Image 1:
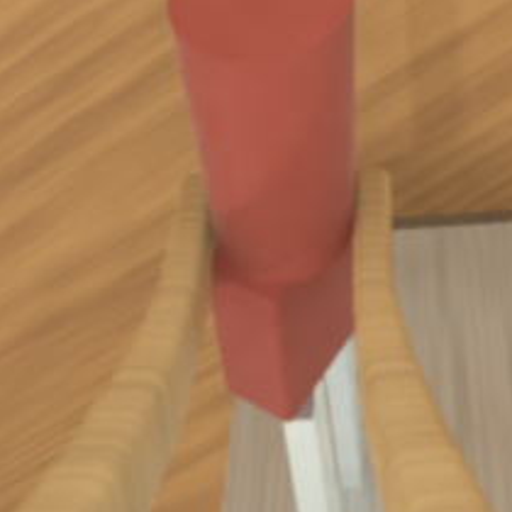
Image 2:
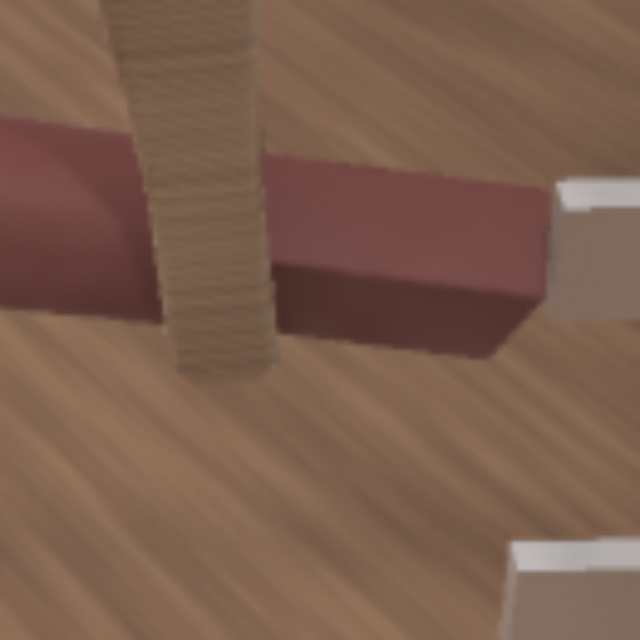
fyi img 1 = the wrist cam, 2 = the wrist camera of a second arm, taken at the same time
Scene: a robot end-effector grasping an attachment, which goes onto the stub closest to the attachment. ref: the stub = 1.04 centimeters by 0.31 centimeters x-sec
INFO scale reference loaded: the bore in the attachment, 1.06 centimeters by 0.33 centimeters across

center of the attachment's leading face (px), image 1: (298,350)
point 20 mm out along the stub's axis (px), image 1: (279,245)
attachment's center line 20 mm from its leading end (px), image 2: (240,241)
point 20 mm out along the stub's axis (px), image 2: (268,258)
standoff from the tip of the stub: 2.2 mm
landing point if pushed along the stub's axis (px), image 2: (550,276)
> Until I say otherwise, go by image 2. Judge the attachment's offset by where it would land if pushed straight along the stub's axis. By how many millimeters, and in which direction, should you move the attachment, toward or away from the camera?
1.3 mm toward the camera
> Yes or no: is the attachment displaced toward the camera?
No
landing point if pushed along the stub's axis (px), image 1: (300,364)
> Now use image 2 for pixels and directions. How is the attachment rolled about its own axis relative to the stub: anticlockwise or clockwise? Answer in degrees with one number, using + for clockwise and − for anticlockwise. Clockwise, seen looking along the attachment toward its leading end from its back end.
32
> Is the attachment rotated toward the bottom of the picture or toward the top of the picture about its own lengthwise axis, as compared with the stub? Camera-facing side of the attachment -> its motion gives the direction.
down
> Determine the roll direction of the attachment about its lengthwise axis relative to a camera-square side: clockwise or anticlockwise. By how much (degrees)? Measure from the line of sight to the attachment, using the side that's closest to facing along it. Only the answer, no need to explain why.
20° anticlockwise
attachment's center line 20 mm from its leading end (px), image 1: (286,236)
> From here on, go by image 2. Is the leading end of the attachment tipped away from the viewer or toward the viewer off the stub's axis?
away
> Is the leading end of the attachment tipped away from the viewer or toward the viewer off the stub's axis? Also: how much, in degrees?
3° away
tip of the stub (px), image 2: (552,252)
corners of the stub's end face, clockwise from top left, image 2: (556,181), (564,208), (549,321), (541,293)
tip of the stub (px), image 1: (300,380)
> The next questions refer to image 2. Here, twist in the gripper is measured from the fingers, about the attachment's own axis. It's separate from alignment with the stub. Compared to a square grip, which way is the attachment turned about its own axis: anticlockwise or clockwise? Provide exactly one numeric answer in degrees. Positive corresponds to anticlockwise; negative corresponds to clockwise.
-32
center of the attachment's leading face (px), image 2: (518,277)
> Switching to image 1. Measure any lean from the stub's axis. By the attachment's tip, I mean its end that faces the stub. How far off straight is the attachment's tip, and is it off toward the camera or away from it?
9°, away from the camera
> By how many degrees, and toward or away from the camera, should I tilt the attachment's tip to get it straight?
9 degrees, toward the camera.
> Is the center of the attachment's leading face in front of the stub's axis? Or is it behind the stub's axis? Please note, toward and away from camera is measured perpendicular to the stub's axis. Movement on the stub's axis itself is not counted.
behind
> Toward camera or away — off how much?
2.2 mm away from the camera.
